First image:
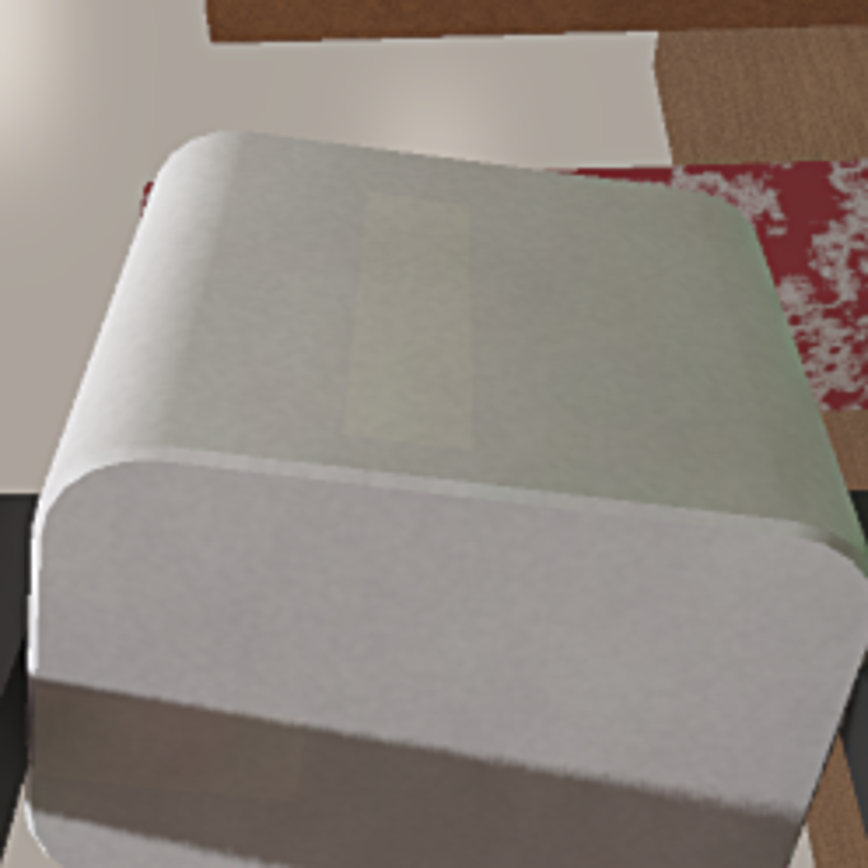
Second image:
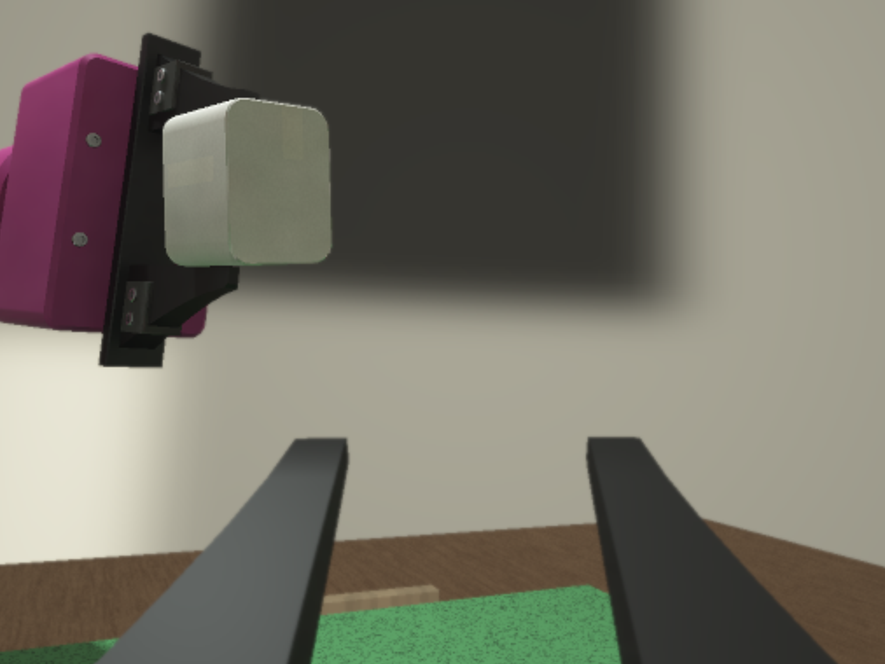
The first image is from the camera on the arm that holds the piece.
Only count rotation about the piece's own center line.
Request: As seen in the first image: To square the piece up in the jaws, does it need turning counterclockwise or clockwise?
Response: Counterclockwise
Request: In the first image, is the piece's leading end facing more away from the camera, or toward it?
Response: Away
